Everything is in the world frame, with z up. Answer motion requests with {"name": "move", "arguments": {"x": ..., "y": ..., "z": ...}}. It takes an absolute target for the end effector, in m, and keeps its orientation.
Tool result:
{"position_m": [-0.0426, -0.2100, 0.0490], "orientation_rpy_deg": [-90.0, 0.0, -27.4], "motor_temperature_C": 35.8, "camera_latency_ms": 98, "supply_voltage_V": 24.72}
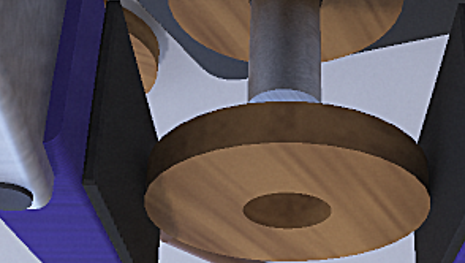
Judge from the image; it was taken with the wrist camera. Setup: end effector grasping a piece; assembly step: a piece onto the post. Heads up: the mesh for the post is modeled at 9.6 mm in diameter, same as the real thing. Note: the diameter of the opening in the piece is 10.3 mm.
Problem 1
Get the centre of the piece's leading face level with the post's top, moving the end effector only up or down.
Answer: {"name": "move", "arguments": {"x": -0.0426, "y": -0.2100, "z": 0.0376}}

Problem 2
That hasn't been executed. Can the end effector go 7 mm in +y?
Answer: {"name": "move", "arguments": {"x": -0.0426, "y": -0.2030, "z": 0.0490}}
